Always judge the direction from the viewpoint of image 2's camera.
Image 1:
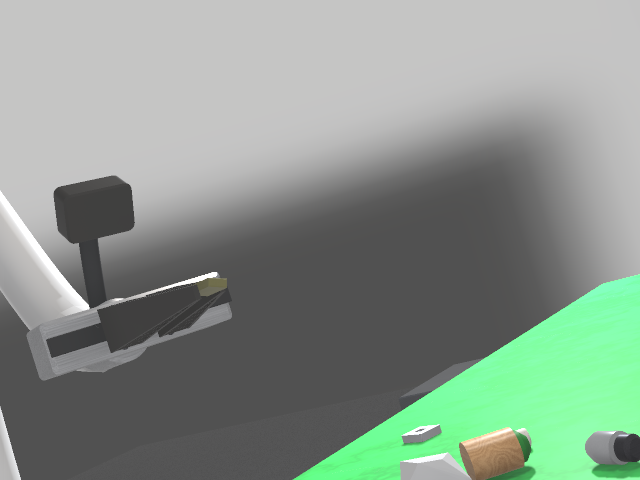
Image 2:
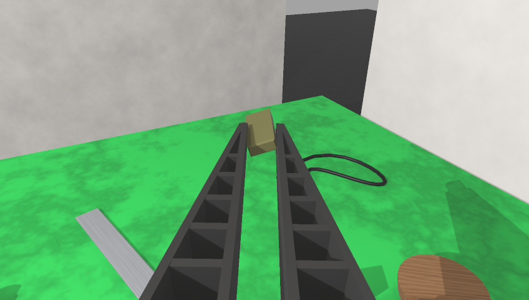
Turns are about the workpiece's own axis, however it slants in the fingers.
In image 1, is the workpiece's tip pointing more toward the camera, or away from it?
toward
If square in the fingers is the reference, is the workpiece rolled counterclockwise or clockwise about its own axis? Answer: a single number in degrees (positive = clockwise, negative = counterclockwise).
-18.6
